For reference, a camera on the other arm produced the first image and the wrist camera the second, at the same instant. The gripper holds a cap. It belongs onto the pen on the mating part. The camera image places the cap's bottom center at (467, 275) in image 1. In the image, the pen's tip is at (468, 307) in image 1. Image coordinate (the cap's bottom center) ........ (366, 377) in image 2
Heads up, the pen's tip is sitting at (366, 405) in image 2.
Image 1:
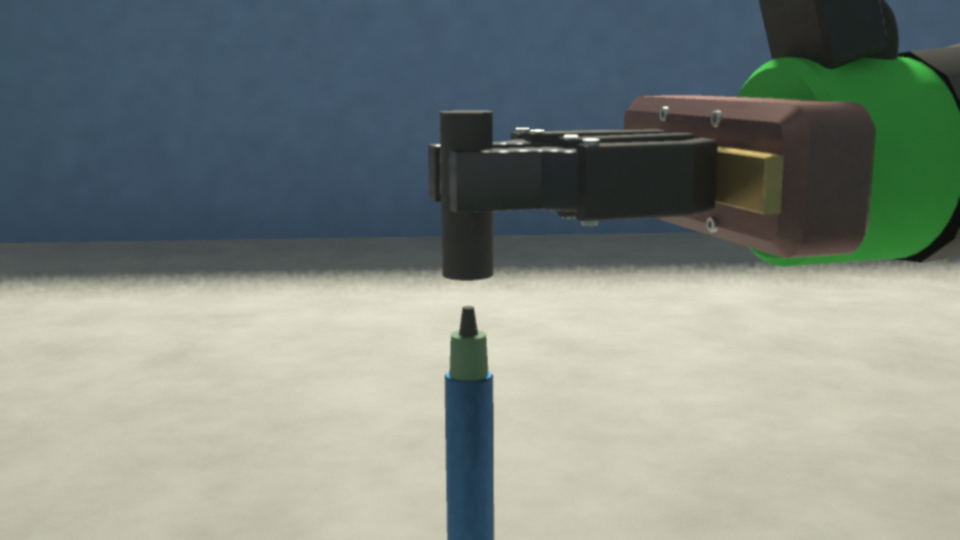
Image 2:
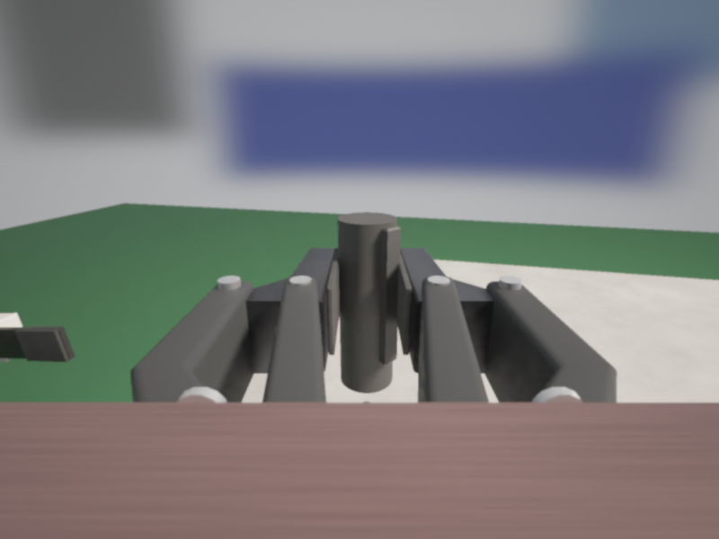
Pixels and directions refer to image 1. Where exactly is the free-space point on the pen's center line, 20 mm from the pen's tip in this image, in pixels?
(467, 243)
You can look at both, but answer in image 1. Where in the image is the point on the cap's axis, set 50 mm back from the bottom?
(466, 112)
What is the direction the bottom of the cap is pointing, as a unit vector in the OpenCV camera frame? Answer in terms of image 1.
[0.01, 0.98, 0.21]
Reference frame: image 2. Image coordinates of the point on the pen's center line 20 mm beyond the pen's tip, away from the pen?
(366, 349)
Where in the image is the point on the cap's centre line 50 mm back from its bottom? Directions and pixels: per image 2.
(367, 218)
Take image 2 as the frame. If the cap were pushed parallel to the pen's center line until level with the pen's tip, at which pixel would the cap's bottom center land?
(366, 405)
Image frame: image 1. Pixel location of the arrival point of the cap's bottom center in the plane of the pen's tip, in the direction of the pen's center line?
(468, 307)
